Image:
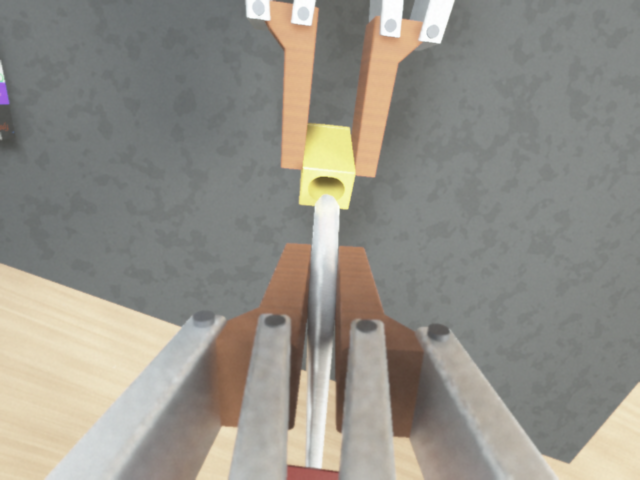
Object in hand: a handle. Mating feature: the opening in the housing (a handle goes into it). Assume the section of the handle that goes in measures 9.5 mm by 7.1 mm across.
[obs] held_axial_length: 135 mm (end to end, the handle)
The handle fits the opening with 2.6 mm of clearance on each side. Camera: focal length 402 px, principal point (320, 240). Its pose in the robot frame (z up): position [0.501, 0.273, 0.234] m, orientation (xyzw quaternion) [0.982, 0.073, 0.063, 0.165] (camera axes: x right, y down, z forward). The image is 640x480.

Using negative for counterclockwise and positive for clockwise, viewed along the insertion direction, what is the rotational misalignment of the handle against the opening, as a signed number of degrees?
+18°

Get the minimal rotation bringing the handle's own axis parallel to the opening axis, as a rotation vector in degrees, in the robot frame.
[-11, 1, 0]

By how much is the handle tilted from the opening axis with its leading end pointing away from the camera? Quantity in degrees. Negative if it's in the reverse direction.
-11

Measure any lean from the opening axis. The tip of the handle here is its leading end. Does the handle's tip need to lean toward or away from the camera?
It needs to lean away from the camera.

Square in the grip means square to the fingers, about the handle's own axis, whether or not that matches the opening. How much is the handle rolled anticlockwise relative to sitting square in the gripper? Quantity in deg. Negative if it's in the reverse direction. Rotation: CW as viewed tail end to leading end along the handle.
-23

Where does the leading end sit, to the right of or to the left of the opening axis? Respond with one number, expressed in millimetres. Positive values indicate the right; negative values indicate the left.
0

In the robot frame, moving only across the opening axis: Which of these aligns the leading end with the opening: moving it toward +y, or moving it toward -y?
+y

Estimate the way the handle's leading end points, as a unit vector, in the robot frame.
[0.04, 0.56, -0.83]

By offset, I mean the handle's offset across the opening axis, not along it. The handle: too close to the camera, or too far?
Too far

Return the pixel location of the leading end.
(327, 198)

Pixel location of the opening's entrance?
(326, 189)

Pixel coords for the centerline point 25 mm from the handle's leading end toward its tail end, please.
(324, 249)

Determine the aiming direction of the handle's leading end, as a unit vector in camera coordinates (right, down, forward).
[0.05, -0.79, 0.61]

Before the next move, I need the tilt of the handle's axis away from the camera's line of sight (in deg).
47

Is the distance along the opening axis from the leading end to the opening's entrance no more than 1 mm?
Yes

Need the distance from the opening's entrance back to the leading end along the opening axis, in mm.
1

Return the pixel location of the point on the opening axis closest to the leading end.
(326, 190)

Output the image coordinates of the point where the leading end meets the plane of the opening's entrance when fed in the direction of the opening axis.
(327, 197)
